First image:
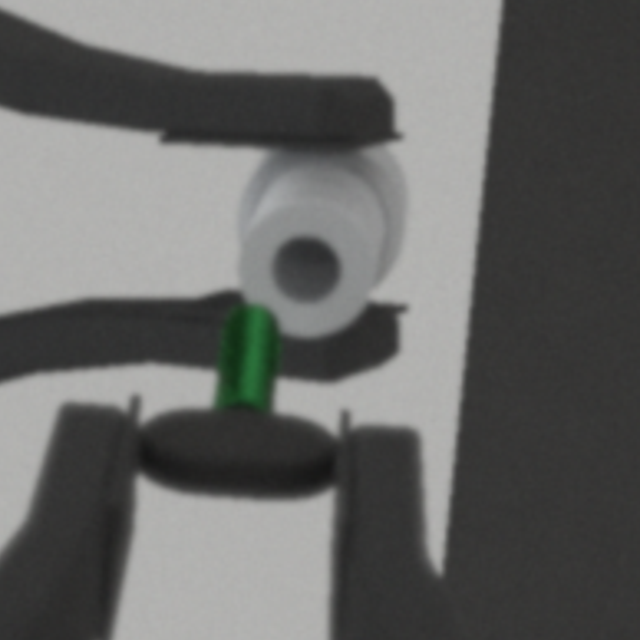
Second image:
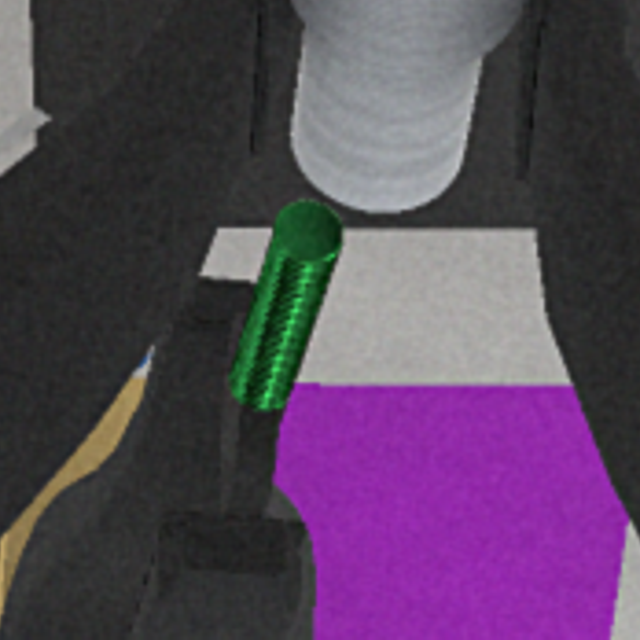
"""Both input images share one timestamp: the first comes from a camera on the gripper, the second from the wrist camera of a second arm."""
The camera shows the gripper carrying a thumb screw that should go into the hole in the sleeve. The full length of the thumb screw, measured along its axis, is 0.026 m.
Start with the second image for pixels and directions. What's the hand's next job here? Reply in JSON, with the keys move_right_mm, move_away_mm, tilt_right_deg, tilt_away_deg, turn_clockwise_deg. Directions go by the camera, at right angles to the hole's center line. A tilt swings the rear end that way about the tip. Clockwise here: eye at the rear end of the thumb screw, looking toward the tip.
{"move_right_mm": 2.9, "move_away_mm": 3.5, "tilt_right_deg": 5, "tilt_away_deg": -3, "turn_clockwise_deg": 0}
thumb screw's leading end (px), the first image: [252, 328]
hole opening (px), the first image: [306, 269]
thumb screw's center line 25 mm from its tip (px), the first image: [235, 473]
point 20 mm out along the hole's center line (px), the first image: [281, 344]
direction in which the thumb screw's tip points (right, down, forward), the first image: [0.09, -0.25, 0.96]
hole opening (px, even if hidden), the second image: [377, 138]
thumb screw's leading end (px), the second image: [310, 230]
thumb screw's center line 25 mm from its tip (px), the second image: [242, 437]
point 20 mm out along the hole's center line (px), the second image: [344, 335]
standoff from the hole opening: 4.6 mm
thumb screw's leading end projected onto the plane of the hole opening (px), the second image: [317, 182]
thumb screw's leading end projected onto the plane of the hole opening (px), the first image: [258, 312]
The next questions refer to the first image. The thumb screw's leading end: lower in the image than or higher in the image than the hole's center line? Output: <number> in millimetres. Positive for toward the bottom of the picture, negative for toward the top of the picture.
+3.1
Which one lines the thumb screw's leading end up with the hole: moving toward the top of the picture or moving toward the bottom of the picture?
up
